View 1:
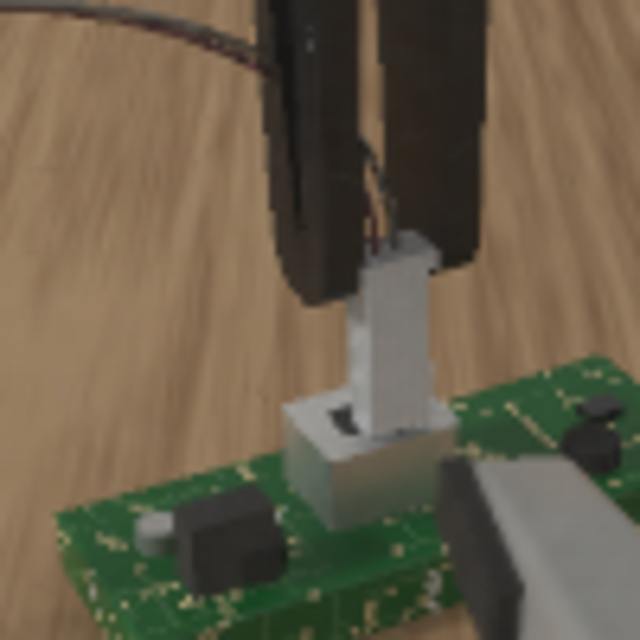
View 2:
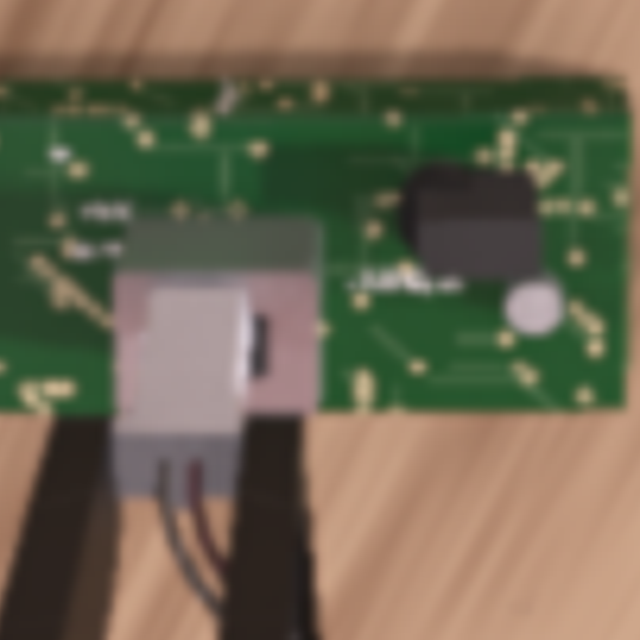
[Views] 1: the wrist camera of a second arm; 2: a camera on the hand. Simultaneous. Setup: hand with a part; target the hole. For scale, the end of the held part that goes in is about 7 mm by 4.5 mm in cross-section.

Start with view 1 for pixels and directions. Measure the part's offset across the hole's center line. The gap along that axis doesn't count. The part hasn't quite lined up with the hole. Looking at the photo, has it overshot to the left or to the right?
It has overshot to the right.
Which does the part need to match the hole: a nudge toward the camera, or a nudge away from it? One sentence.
It needs a nudge away from the camera.
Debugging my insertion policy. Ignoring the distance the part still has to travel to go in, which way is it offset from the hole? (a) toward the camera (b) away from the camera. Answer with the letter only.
a
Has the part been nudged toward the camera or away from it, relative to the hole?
Toward it
